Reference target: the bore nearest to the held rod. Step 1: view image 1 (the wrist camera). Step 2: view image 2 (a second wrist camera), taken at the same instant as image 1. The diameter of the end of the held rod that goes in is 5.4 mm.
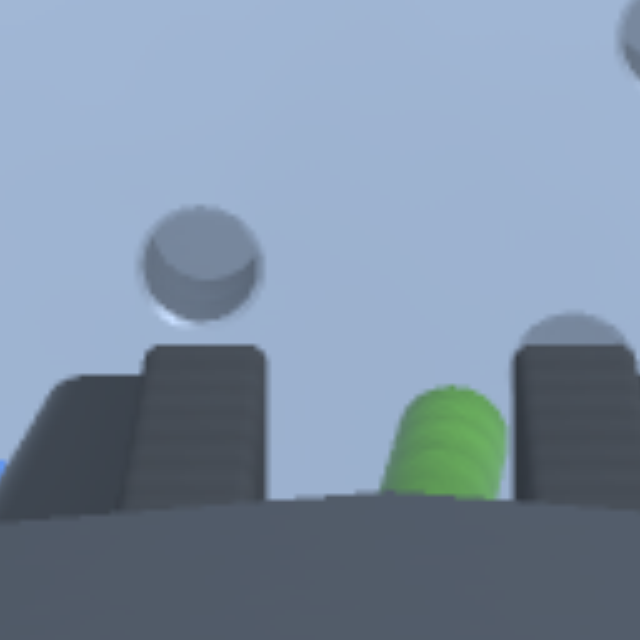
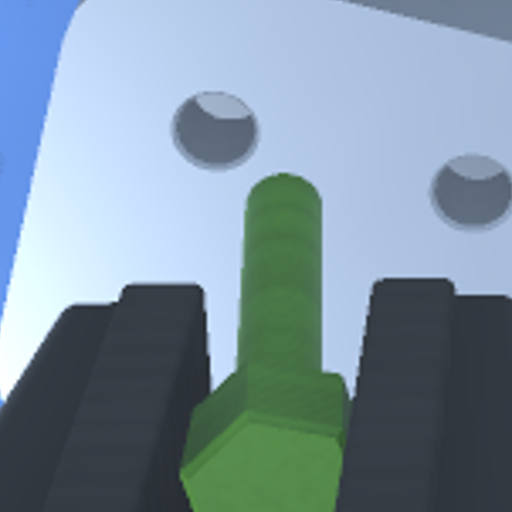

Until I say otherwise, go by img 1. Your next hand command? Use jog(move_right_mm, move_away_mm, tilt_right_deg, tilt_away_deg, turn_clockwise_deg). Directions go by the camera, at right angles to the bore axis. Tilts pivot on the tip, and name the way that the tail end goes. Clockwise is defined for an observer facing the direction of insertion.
jog(6.2, 1.0, 5, 1, 0)
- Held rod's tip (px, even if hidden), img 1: (453, 435)
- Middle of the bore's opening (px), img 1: (572, 374)
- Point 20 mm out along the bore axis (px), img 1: (592, 505)
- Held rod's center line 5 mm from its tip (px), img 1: (445, 468)
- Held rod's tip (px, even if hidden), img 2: (284, 204)
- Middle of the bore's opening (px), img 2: (215, 131)
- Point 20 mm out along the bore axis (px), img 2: (176, 262)
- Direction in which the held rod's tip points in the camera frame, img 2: [-0.10, -0.37, 0.93]
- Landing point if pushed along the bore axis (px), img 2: (300, 134)
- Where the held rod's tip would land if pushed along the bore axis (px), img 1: (450, 367)
